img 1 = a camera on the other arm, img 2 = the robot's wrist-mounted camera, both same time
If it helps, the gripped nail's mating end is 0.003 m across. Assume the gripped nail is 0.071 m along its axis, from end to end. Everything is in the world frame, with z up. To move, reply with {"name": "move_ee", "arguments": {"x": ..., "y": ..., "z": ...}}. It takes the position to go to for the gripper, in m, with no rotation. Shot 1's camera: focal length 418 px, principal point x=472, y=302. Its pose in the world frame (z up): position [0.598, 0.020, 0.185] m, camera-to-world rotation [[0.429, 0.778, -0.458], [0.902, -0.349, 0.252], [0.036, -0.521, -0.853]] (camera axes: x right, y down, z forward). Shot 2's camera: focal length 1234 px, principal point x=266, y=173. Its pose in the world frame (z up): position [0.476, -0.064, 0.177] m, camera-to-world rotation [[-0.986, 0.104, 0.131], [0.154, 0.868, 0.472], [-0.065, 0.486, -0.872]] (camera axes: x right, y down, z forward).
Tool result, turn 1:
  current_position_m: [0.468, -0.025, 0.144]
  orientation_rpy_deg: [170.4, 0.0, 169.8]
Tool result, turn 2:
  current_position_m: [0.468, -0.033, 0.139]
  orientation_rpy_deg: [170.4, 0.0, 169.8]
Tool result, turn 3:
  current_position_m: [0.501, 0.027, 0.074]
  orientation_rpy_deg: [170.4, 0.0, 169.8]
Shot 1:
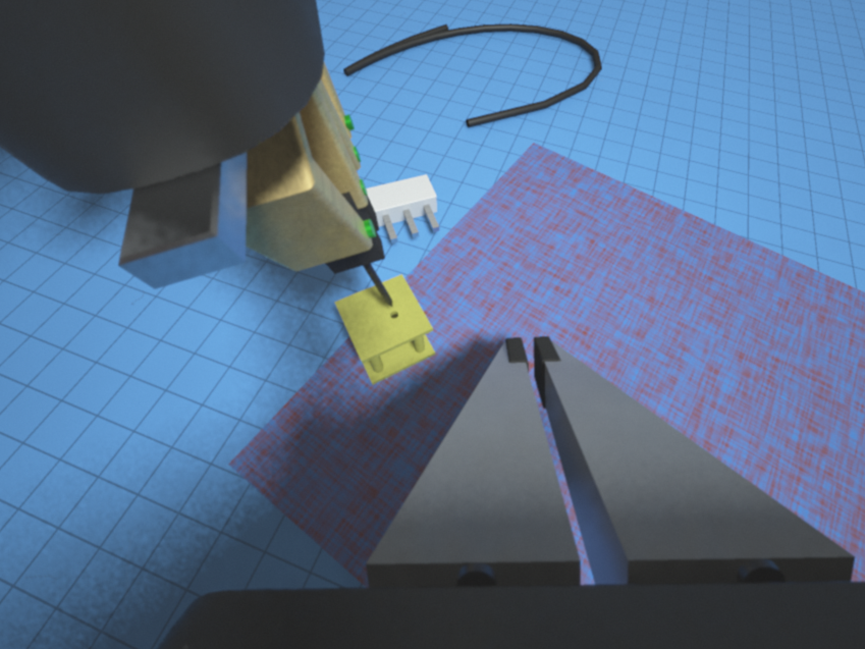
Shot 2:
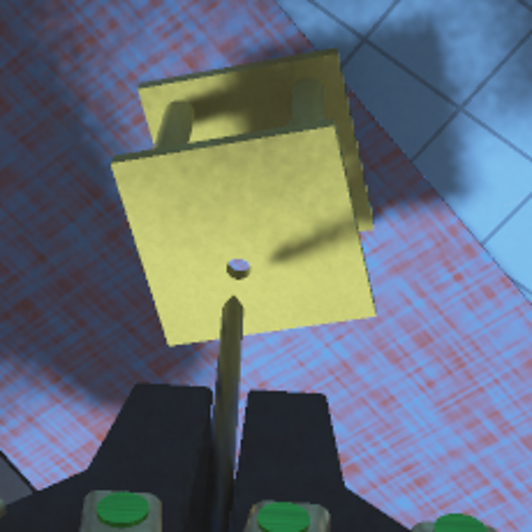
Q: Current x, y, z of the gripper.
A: [0.501, 0.027, 0.074]
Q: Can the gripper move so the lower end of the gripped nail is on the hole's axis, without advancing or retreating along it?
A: {"name": "move_ee", "arguments": {"x": 0.501, "y": 0.027, "z": 0.074}}
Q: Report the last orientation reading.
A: [170.4, 0.0, 169.8]
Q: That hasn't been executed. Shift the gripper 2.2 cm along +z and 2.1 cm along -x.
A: {"name": "move_ee", "arguments": {"x": 0.480, "y": 0.027, "z": 0.096}}
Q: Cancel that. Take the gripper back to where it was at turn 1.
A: {"name": "move_ee", "arguments": {"x": 0.468, "y": -0.025, "z": 0.144}}
